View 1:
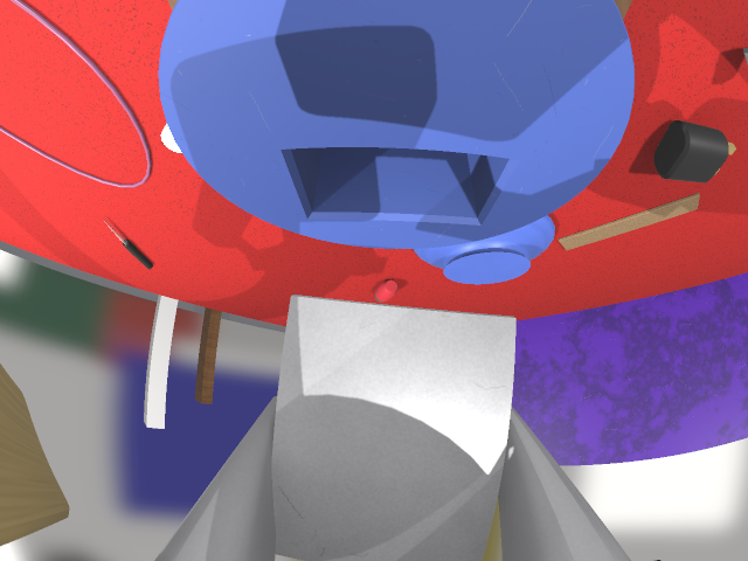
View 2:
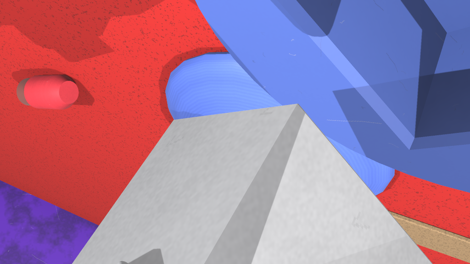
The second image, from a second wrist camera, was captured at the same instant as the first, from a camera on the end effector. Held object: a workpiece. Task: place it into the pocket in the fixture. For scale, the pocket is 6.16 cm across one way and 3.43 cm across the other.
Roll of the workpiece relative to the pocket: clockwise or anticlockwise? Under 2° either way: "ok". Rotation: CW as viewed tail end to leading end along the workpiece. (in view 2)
ok

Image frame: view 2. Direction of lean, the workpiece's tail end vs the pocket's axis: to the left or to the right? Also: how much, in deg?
5° left

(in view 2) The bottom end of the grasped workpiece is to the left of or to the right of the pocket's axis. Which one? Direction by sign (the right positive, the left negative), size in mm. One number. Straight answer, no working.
-2.5

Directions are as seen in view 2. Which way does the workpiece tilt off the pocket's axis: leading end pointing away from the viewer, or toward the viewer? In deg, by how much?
1° away

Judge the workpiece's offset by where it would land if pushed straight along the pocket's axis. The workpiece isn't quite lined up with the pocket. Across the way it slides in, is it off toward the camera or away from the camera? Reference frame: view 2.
away
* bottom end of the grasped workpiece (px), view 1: [401, 315]
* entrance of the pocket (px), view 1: [398, 190]
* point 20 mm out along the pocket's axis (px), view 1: [398, 248]
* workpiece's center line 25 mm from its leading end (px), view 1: [392, 405]
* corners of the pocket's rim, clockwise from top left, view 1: [289, 154], [511, 163], [477, 222], [311, 216]
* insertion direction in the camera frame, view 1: [0.04, -0.95, 0.32]
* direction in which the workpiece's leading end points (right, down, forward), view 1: [0.10, -0.96, 0.27]
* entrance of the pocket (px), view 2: [411, 42]
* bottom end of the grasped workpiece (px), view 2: [332, 221]
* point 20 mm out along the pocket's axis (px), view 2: [382, 125]
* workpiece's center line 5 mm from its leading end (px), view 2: [319, 247]
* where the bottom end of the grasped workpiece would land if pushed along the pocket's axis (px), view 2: [393, 52]
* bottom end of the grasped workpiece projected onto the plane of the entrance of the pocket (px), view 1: [401, 198]

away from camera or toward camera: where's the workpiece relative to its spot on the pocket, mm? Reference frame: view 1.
away from camera, 4.7 mm
